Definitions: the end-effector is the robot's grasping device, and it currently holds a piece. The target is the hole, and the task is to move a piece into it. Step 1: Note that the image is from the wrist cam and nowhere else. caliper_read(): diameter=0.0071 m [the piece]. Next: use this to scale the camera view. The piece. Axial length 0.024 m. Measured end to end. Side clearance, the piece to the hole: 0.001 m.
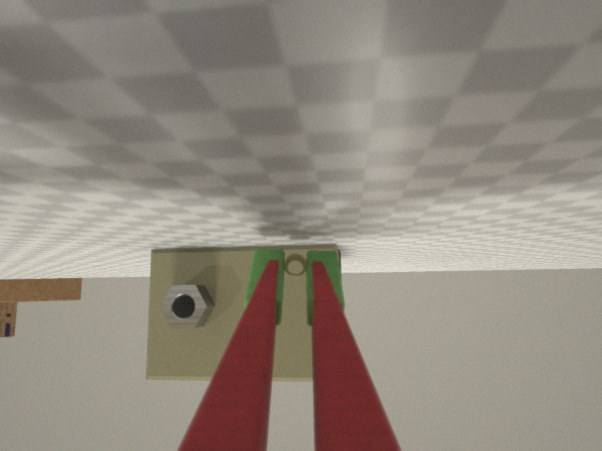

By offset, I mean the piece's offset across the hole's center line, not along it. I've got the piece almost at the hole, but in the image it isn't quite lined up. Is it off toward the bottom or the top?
top
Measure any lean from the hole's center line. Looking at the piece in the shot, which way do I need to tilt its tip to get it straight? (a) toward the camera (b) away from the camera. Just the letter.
a
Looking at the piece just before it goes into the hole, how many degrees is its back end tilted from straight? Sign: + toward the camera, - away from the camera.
+8°
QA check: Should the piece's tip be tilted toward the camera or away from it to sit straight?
The tip should be tilted 8° toward the camera.
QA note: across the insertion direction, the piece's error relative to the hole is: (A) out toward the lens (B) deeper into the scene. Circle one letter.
A
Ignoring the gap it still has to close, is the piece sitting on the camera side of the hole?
Yes
